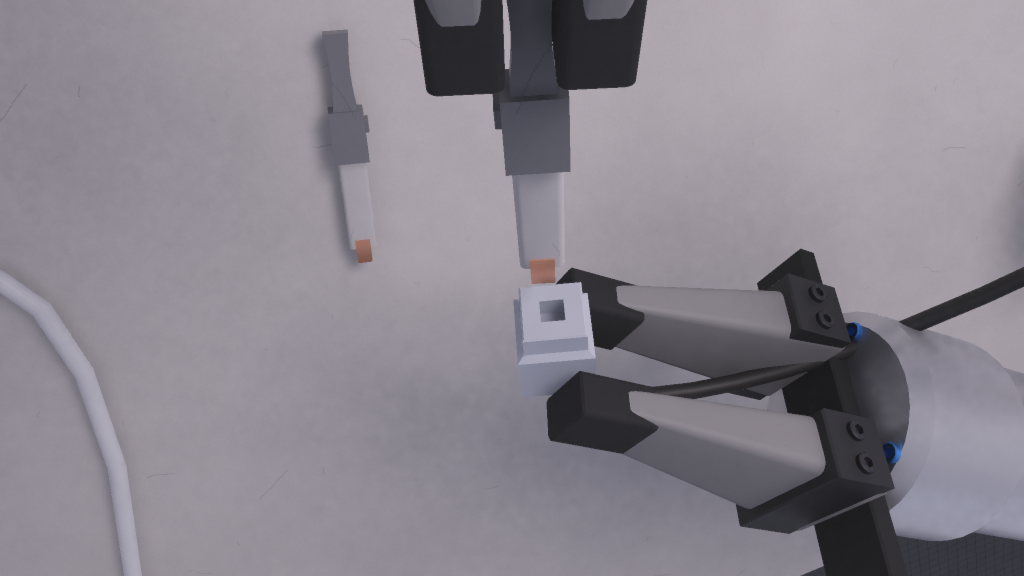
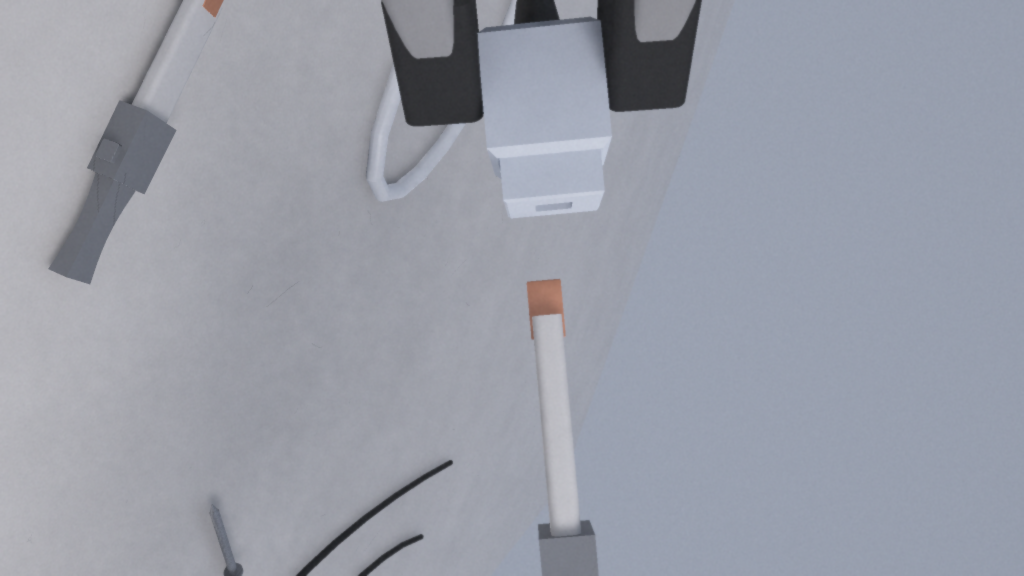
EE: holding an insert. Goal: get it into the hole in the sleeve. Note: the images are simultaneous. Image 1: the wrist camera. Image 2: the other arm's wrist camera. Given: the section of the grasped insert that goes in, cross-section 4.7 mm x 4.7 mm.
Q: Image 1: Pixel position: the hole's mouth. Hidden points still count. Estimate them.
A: [552, 310]
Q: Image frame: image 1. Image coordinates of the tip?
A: [542, 274]
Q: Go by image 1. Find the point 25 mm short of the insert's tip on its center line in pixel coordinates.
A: [538, 193]
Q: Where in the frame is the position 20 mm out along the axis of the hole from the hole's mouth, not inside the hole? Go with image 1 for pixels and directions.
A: [548, 255]
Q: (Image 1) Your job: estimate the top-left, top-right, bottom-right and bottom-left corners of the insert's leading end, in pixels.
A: [530, 265], [553, 263], [555, 283], [531, 284]
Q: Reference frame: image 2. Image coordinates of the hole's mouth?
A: [553, 206]
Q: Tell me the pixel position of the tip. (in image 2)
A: [543, 281]
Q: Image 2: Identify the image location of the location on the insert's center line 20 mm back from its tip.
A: [555, 424]
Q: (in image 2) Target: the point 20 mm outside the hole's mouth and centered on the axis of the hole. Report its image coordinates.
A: [566, 348]
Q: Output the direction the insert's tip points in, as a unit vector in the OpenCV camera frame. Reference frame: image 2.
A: [-0.08, -0.99, 0.10]
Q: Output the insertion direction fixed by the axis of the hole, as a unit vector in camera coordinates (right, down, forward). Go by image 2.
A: [-0.09, -0.99, 0.08]
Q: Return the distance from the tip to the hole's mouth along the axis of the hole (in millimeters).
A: 10
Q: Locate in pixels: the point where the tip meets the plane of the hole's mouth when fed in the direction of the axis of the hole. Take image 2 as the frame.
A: [536, 210]
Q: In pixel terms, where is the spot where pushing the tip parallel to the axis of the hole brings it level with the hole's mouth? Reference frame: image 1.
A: [545, 301]
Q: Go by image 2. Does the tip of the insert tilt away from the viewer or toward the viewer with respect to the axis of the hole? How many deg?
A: 1.1° away
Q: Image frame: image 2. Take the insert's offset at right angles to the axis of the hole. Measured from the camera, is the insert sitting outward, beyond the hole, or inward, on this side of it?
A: Outward
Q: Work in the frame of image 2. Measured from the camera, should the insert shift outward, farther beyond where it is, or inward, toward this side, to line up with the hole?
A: Inward
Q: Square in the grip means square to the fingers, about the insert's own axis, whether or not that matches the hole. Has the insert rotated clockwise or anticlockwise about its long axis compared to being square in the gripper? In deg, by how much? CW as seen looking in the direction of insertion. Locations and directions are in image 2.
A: 0.9° clockwise
